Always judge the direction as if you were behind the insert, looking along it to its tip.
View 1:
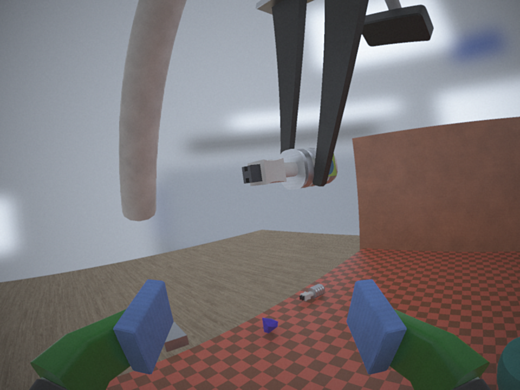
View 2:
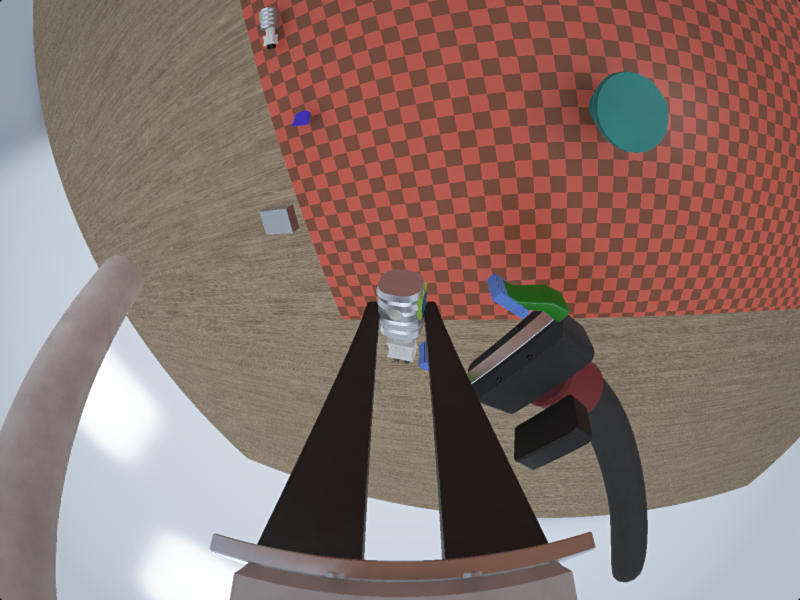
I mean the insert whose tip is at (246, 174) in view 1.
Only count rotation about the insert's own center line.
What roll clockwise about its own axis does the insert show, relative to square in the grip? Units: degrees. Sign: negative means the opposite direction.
15
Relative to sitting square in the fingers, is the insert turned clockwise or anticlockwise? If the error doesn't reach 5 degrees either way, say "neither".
Clockwise
